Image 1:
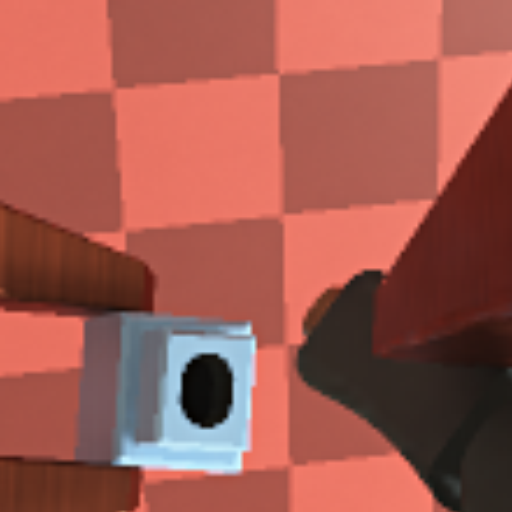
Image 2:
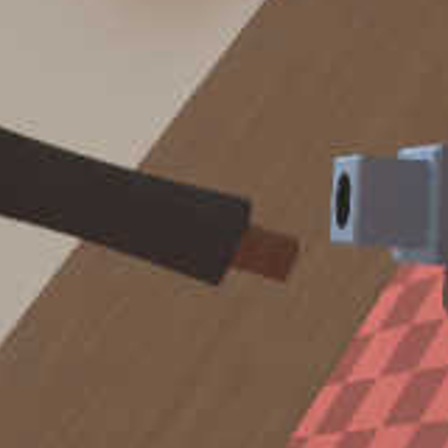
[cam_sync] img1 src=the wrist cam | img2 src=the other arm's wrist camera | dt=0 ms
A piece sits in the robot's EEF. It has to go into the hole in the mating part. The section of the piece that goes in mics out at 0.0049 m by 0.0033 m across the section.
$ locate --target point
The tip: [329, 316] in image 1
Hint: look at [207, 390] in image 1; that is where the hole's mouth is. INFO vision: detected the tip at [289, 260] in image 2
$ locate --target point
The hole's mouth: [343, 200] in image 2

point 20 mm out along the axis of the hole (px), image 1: [279, 384]
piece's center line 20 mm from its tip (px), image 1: [401, 370]
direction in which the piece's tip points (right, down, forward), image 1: [-0.24, -0.26, 0.94]
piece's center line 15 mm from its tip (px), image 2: [149, 217]
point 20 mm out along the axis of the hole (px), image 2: [137, 186]
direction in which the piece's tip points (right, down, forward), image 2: [0.87, 0.28, 0.40]
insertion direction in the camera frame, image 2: [0.92, 0.05, 0.39]
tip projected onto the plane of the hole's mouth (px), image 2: [311, 261]
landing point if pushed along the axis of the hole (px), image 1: [320, 317]

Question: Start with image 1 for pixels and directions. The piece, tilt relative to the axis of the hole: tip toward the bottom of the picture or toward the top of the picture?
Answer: up

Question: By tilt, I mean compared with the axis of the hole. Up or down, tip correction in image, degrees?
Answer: Down 13°

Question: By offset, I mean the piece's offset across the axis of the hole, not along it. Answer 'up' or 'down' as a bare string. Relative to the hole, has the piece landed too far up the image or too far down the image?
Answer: up

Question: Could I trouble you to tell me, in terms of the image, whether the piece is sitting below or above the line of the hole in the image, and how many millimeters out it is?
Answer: Above, 4 mm

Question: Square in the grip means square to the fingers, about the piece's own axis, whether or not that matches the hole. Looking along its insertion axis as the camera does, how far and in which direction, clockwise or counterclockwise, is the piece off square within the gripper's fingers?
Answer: It's 30° clockwise off square in the fingers.

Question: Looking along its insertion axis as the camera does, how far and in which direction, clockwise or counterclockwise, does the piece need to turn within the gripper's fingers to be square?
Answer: It needs to turn 30° counterclockwise in the fingers.

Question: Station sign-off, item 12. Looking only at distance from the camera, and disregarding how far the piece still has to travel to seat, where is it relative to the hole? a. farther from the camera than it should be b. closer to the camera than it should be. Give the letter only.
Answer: a

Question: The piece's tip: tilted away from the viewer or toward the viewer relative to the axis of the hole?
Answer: away

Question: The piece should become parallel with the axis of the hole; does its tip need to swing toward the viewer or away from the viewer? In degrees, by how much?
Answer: 4° toward

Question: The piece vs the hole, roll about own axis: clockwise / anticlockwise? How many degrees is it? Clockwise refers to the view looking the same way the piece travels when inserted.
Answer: 30° clockwise

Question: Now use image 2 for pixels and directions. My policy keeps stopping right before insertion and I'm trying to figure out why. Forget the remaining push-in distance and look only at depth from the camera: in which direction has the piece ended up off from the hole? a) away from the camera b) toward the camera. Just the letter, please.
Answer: a

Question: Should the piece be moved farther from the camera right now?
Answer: No

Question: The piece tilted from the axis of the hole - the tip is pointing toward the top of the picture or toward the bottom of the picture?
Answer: down

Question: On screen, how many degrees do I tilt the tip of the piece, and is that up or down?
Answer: 13°, up
